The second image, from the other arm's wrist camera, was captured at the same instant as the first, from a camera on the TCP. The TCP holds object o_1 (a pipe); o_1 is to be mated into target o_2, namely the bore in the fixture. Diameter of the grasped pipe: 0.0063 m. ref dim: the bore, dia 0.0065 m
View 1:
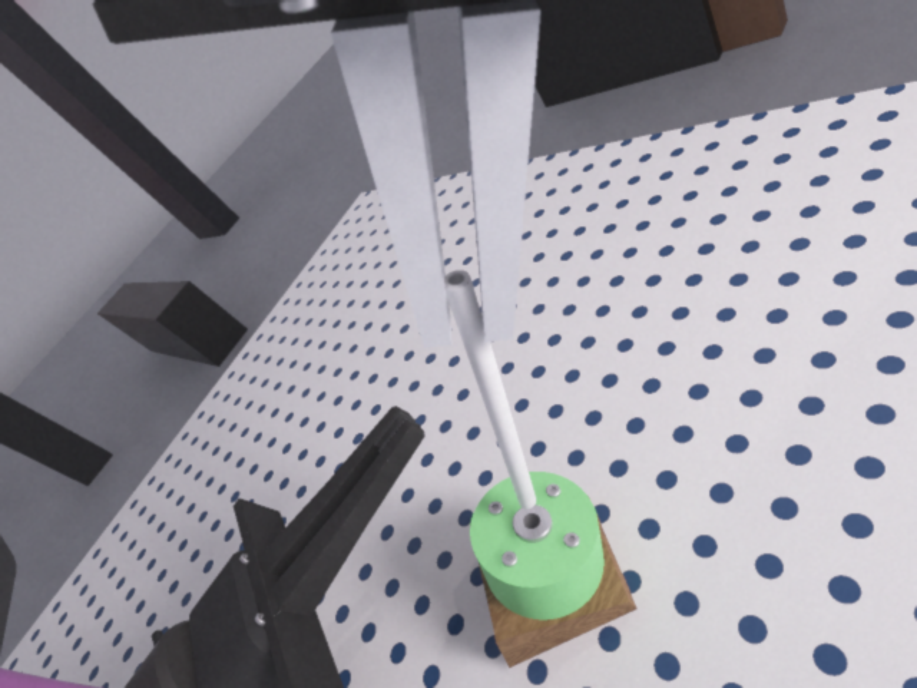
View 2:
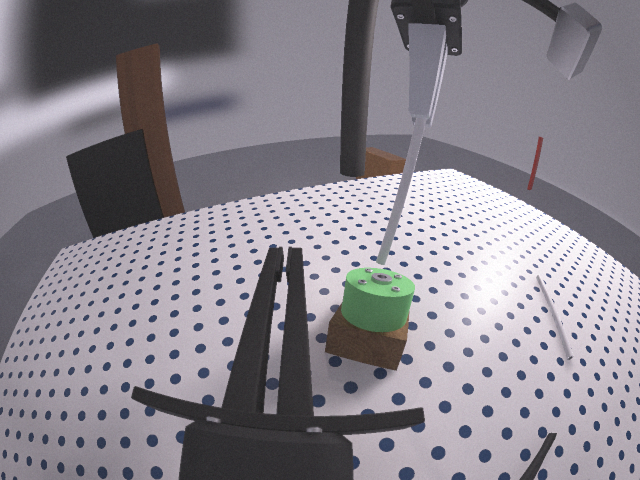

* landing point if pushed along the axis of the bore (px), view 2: (378, 275)
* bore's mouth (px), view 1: (531, 520)
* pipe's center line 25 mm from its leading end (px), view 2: (392, 226)
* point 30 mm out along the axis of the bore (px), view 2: (389, 232)
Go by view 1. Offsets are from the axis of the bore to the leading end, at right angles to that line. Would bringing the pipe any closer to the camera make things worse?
No
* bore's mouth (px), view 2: (382, 276)
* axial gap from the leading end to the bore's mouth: 8.9 mm
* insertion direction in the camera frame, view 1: [0.24, 0.73, 0.63]
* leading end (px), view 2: (380, 262)
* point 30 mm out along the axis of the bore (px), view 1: (517, 471)
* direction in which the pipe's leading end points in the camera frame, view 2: [-0.23, 0.92, 0.31]
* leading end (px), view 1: (527, 500)
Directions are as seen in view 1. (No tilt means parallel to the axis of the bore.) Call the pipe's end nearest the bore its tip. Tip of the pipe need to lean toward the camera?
Yes
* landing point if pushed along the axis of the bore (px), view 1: (531, 514)
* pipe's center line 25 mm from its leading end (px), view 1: (516, 467)
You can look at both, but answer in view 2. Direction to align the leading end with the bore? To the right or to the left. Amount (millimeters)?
2.7 mm right
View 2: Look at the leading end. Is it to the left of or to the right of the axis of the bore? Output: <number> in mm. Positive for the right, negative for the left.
-2.7
